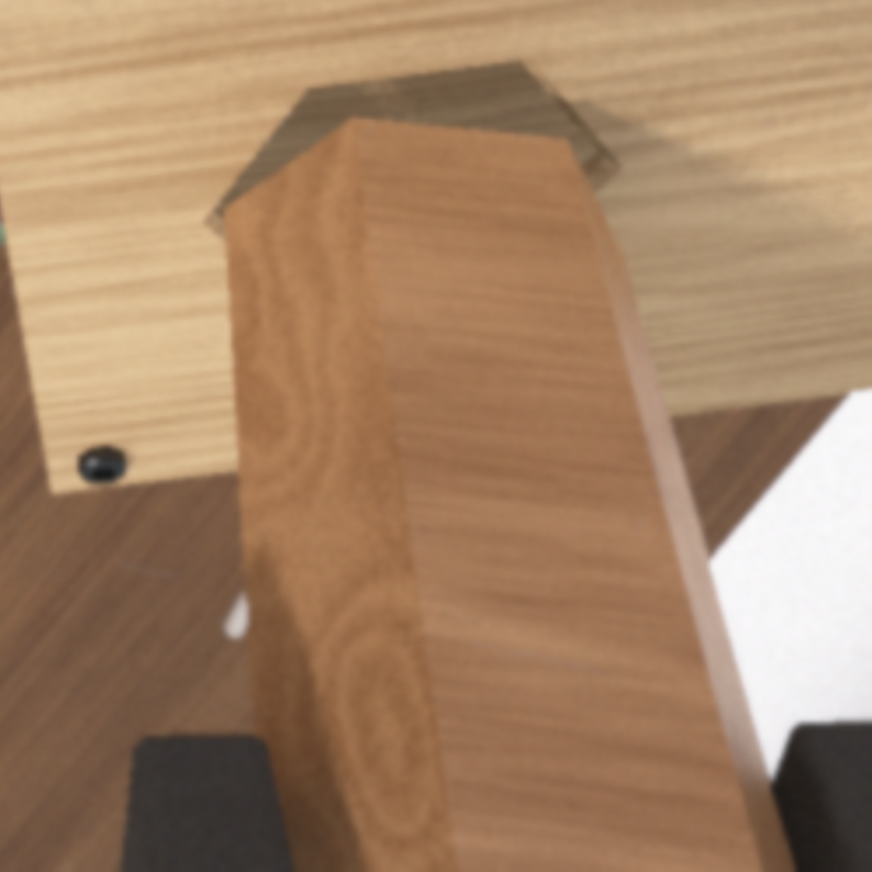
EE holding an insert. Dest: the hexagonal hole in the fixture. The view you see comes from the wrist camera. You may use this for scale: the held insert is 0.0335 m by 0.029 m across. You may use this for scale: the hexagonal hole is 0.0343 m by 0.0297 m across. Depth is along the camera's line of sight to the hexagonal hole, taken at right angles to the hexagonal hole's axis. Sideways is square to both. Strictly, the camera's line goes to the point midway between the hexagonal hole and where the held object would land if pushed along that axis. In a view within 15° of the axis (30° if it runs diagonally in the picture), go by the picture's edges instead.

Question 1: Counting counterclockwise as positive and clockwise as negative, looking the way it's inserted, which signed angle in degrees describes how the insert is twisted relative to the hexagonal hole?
-9°
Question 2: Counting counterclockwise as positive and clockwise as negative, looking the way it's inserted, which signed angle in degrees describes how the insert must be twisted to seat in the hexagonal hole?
9°
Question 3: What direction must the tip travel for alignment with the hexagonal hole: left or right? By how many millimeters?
0.3 mm right
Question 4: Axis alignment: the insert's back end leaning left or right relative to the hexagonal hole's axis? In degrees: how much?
10 deg left
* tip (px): (421, 230)
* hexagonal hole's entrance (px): (411, 194)
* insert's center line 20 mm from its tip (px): (462, 473)
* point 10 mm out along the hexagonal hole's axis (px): (451, 300)
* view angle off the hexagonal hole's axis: 57 deg
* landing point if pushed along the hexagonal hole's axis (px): (411, 202)
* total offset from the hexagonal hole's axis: 1.1 mm
